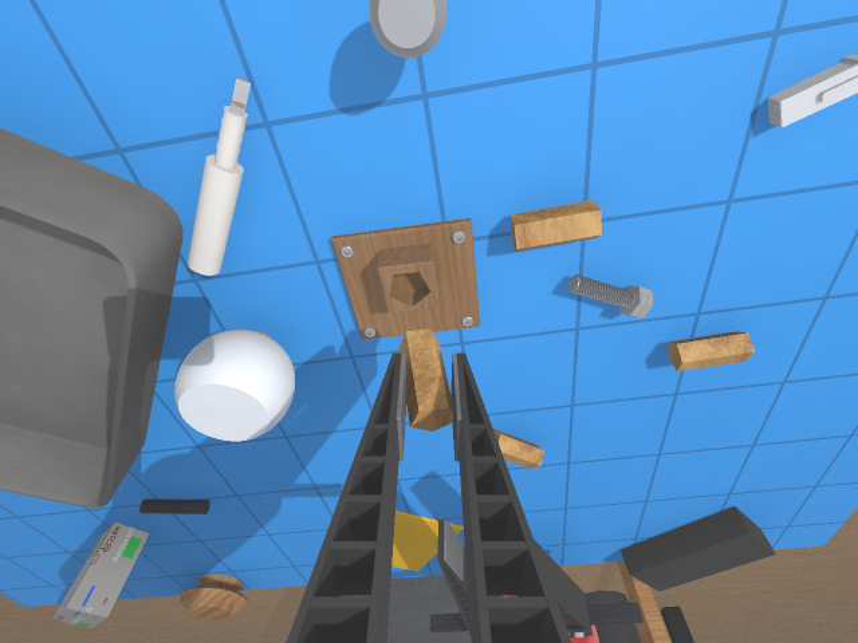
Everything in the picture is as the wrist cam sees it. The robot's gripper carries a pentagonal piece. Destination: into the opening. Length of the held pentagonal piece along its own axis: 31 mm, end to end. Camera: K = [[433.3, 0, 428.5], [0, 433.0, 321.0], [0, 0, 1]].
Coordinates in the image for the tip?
(419, 341)
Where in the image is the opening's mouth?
(409, 288)
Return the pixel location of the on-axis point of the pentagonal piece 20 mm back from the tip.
(428, 389)
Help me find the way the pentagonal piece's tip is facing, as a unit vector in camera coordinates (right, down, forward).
[-0.16, -0.75, 0.65]
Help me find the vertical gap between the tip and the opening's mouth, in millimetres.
24
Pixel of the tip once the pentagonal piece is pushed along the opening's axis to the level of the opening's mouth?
(419, 301)
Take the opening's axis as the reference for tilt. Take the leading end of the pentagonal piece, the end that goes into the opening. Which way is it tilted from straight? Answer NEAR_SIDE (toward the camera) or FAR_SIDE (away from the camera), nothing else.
NEAR_SIDE
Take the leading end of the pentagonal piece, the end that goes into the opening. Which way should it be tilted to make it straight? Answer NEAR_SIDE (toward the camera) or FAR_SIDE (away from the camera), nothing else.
FAR_SIDE
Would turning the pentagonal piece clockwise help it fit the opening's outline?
No.
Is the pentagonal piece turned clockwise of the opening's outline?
Yes.
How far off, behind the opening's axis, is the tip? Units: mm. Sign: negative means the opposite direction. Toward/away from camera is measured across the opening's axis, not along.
6
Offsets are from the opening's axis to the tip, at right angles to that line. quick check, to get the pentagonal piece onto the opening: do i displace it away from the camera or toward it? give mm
toward the camera, 6 mm
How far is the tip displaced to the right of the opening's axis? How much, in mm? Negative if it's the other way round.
4
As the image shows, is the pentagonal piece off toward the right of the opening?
Yes
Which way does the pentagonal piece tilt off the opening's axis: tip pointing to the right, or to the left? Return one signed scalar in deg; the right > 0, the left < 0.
-9.2
